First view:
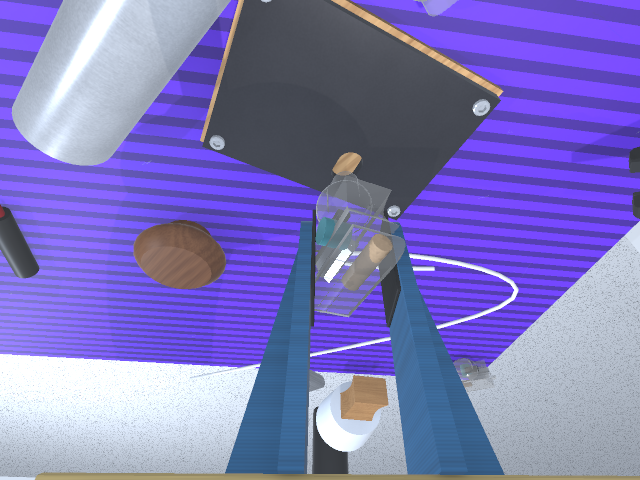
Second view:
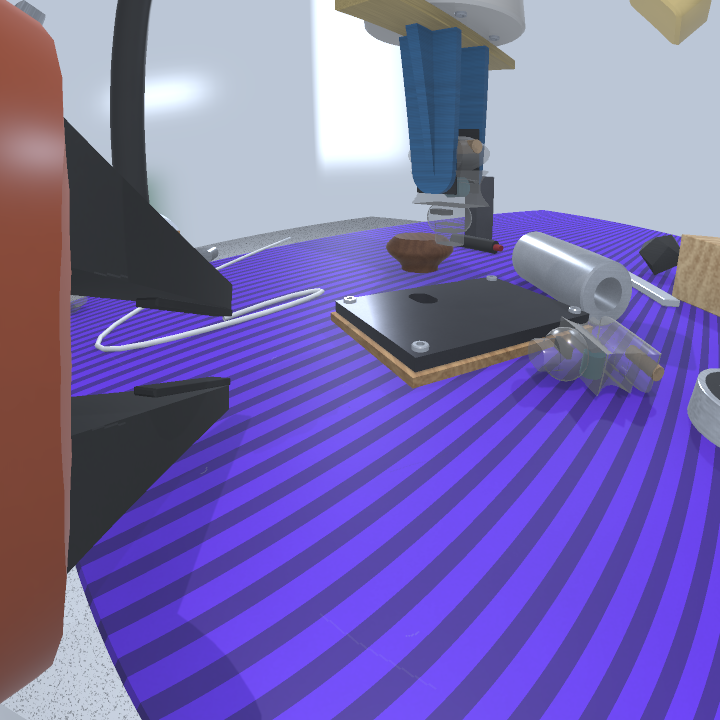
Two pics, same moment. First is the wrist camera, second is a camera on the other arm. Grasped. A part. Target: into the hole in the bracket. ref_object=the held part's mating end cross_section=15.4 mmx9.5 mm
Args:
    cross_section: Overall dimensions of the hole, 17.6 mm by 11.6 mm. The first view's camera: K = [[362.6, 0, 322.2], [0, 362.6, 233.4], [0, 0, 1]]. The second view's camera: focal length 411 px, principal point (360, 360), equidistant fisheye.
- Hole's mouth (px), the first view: (347, 168)
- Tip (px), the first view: (341, 186)
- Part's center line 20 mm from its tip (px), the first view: (345, 223)
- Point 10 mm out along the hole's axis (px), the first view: (348, 181)
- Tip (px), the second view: (449, 243)
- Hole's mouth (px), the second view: (423, 298)
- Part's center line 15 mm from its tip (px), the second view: (449, 212)
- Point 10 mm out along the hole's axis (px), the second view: (423, 278)
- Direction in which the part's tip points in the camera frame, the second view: [0.07, 0.90, 0.44]
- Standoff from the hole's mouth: 28.1 mm
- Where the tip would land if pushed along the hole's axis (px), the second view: (447, 300)
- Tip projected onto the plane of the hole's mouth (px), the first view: (339, 146)
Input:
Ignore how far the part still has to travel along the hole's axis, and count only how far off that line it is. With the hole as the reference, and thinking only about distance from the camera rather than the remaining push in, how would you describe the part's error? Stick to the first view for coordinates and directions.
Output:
Closer to the camera than the target
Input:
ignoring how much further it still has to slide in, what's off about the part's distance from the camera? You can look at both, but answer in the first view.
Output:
it's too close
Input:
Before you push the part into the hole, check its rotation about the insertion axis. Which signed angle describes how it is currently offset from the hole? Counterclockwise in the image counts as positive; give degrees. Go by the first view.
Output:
+4°
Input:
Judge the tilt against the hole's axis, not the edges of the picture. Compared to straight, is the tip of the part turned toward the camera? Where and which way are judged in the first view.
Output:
Yes
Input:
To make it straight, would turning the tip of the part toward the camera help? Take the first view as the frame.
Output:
No
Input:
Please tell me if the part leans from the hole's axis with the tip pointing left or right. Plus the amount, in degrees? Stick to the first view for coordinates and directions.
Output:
1 degree left
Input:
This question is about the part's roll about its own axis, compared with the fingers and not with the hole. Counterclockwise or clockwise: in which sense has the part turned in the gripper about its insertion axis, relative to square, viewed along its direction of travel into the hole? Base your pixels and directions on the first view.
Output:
Clockwise
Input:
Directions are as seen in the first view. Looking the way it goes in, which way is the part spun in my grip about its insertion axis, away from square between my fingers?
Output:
Clockwise
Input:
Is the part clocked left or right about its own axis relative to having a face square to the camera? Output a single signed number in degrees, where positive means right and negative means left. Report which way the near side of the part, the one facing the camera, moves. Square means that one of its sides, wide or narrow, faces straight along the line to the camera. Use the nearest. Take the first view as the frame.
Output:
29
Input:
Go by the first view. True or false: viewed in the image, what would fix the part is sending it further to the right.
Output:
True
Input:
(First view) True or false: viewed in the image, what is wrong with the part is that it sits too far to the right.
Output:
False
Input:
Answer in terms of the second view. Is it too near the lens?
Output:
Yes
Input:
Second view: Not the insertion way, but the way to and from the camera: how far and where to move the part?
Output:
2.2 mm farther from the camera
